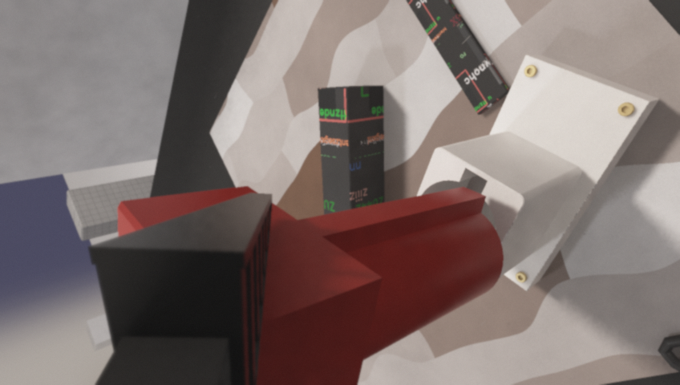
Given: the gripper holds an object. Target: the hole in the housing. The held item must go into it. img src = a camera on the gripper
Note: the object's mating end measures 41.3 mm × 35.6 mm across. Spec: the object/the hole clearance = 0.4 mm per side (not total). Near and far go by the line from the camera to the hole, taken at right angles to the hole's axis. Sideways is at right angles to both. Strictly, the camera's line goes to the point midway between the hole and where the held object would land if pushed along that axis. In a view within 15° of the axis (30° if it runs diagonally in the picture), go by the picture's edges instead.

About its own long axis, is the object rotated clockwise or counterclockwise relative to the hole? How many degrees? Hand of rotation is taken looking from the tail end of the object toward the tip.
Counterclockwise, 11 degrees
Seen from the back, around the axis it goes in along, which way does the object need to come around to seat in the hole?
Clockwise
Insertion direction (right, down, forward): [0.73, -0.21, 0.65]
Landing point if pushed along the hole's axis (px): (472, 241)
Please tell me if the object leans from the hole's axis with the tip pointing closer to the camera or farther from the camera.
Farther
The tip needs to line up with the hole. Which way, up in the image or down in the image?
Up
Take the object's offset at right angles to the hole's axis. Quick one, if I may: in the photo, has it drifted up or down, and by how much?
Down, 9.2 mm
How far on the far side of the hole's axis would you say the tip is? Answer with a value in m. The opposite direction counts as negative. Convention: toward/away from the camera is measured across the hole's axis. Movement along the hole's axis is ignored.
-0.0040
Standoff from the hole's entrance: 0.0108 m
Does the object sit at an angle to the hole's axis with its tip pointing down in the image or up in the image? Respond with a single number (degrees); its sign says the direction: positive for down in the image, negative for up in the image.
5
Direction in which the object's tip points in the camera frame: [0.74, -0.12, 0.67]
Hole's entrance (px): (452, 224)
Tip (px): (457, 250)
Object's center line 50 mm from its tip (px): (363, 285)
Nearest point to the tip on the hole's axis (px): (437, 232)
